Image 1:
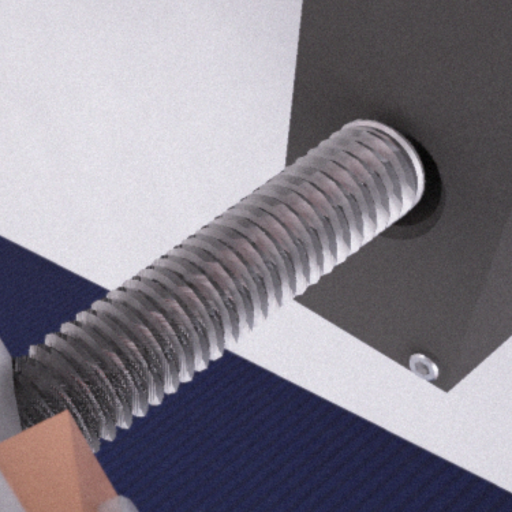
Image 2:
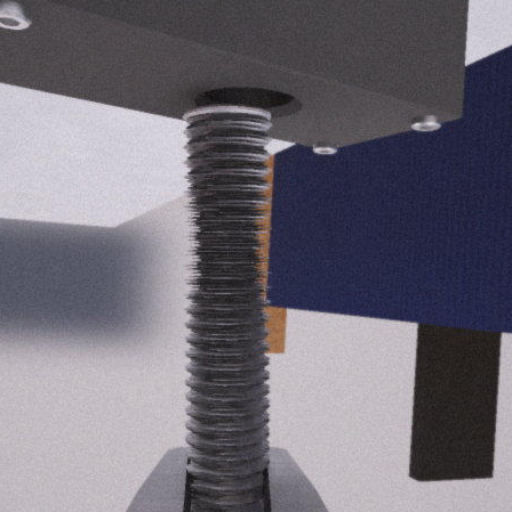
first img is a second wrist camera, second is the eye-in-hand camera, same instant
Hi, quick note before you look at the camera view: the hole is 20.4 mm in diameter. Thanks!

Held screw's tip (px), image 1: (379, 166)
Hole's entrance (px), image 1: (384, 183)
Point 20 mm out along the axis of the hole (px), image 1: (314, 232)
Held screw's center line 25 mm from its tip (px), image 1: (283, 236)
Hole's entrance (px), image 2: (248, 104)
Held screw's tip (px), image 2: (227, 112)
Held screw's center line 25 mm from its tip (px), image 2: (227, 226)
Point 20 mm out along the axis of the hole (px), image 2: (243, 193)
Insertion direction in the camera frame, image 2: [0.06, -1.00, -0.01]
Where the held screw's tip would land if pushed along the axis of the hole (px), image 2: (228, 99)
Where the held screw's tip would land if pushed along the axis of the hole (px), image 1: (389, 159)
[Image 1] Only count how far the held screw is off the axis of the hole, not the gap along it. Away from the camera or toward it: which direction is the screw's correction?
Away from the camera.
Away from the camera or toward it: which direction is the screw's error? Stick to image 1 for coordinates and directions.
Toward the camera.
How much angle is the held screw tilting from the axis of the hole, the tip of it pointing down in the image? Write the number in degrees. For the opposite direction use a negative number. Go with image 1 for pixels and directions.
-1.4
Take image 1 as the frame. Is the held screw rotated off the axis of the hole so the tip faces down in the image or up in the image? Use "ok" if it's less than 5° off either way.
ok
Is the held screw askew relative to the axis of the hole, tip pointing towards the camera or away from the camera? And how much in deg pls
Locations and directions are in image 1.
4.8° towards
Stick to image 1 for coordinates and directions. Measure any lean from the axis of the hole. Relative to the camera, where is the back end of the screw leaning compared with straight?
Away from the camera
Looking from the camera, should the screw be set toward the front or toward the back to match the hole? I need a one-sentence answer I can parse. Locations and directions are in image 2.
It should be set toward the back.
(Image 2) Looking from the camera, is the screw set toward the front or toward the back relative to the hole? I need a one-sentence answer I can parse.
It is set toward the front.
